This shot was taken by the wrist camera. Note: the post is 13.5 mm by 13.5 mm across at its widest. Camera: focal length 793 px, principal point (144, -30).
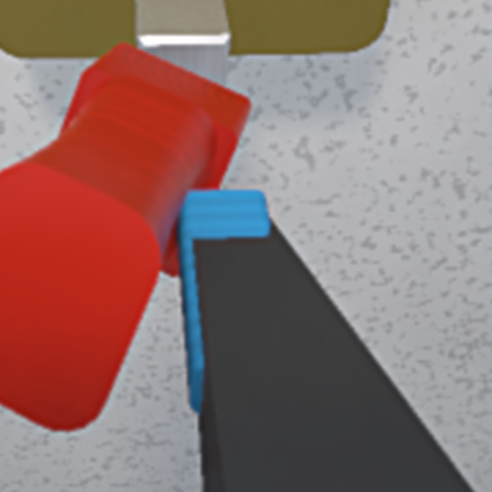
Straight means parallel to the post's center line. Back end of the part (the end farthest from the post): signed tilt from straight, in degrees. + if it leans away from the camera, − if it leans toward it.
-26°

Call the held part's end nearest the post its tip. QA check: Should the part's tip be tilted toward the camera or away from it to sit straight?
The tip should be tilted 26° toward the camera.

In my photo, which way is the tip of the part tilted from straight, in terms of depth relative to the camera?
Away from the camera

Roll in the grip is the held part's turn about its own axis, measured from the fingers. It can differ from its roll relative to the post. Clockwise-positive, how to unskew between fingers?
-22°

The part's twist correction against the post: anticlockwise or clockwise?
The twist correction is anticlockwise.

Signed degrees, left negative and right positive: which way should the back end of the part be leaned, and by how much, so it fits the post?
+14°

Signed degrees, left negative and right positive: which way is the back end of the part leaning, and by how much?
-14°

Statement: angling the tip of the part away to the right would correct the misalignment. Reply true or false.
false

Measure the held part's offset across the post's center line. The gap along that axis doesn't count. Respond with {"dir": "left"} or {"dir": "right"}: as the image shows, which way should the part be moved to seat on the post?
{"dir": "right"}
